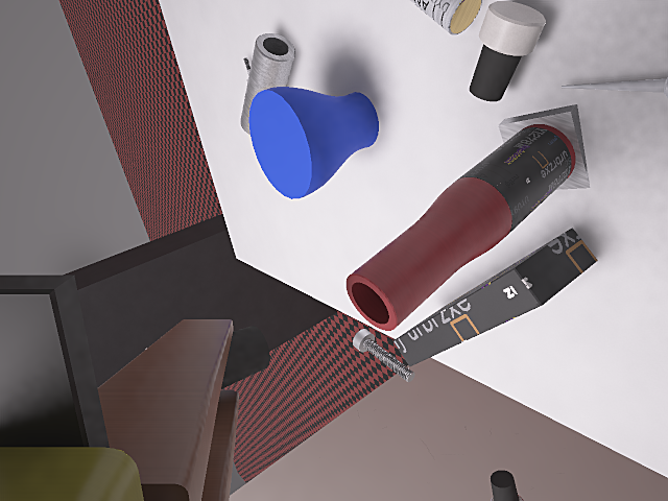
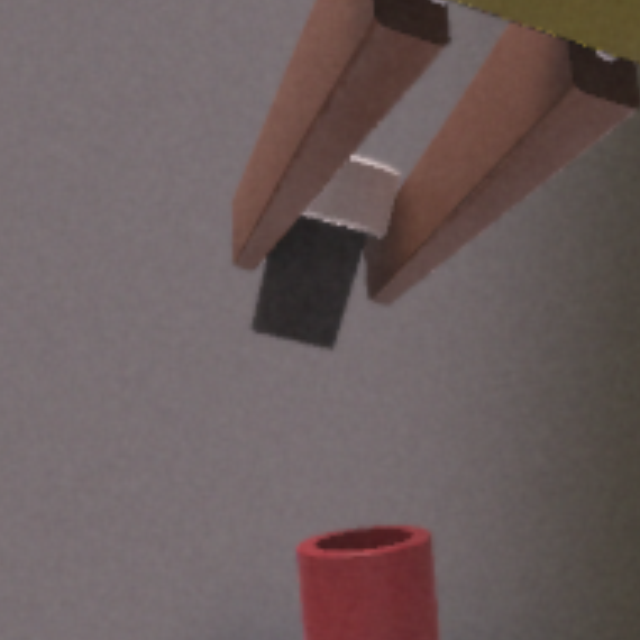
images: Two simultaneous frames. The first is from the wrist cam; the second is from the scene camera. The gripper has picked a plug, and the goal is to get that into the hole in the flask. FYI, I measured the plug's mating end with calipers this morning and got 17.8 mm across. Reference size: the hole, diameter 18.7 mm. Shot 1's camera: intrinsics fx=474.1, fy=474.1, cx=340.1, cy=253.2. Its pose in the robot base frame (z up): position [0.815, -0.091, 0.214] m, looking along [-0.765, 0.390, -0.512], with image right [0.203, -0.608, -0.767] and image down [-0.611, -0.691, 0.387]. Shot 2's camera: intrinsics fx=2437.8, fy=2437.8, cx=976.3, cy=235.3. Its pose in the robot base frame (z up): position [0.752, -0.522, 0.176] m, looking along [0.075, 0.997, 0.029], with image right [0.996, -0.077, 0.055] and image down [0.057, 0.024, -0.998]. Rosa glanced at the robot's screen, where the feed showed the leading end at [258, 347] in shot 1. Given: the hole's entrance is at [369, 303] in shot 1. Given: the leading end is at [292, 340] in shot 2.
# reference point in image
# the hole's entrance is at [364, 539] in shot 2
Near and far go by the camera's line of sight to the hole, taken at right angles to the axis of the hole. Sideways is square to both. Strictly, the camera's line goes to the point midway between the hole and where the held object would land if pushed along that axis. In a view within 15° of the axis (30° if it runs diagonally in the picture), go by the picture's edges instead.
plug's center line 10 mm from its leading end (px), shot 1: [233, 356]
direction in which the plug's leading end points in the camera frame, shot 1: [0.77, -0.22, 0.60]
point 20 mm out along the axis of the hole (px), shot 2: [356, 437]
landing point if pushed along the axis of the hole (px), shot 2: [307, 524]
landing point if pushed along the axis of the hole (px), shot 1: [331, 289]

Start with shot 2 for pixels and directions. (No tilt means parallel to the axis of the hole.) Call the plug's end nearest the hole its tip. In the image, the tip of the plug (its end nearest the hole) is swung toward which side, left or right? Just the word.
left

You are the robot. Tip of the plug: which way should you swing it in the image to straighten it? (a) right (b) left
a

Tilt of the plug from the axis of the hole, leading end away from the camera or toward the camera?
toward

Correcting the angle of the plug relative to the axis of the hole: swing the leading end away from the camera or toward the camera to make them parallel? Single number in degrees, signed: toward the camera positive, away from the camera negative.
-8.5

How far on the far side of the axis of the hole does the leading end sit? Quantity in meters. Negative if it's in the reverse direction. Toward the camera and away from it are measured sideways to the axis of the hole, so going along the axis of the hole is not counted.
+0.0209

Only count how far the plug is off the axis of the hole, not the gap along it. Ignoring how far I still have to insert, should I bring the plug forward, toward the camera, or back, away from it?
I should bring it forward.

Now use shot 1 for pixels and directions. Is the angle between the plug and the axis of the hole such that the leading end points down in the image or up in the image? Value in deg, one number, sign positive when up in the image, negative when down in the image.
-15.9

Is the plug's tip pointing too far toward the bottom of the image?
Yes

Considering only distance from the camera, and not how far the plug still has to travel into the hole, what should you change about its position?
Move it closer to the camera

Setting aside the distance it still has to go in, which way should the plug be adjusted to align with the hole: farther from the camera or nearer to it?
Nearer
